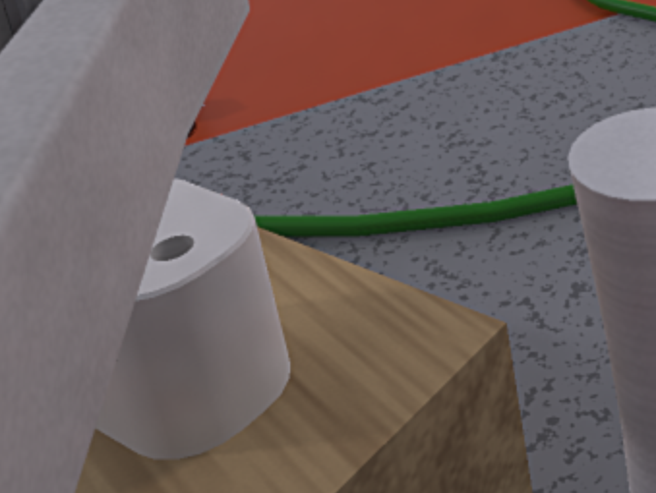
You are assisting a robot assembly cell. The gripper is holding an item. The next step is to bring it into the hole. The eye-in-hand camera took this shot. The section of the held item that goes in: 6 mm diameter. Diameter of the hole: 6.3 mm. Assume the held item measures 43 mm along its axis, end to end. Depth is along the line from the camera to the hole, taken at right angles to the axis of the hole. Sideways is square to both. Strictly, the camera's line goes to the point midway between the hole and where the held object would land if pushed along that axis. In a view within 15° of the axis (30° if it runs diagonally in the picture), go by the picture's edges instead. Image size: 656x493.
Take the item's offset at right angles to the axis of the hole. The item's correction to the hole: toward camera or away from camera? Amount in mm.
Away from camera, 9.1 mm.
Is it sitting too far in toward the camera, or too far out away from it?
Too far in toward the camera
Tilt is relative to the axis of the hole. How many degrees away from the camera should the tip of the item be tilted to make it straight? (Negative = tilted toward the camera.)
-6°
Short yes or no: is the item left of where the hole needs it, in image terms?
No
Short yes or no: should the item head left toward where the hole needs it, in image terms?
Yes
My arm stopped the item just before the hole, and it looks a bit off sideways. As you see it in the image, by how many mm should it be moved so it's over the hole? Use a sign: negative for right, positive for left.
+4.3 mm
